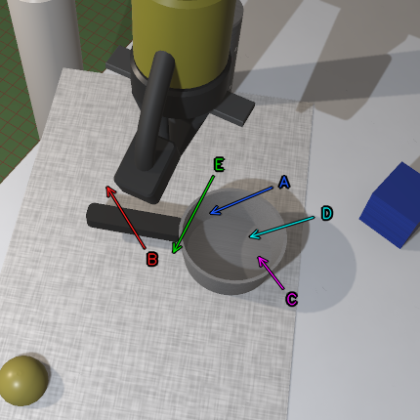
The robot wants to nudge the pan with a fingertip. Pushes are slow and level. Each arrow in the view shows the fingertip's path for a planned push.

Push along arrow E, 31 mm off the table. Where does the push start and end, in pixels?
From (213, 176) to (173, 251)

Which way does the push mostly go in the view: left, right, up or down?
down

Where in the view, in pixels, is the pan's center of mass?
(222, 244)

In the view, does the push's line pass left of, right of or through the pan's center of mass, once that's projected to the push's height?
Left of it

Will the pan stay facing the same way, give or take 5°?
No
